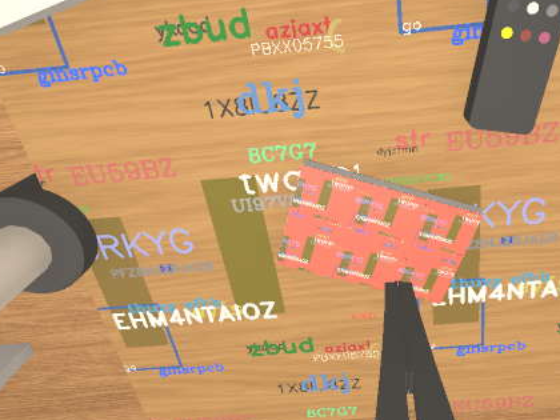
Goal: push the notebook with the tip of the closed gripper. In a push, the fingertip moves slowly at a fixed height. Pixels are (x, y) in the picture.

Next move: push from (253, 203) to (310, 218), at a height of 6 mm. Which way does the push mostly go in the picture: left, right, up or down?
right

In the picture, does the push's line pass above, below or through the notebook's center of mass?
Through it

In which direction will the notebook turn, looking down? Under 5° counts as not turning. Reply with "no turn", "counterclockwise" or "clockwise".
no turn
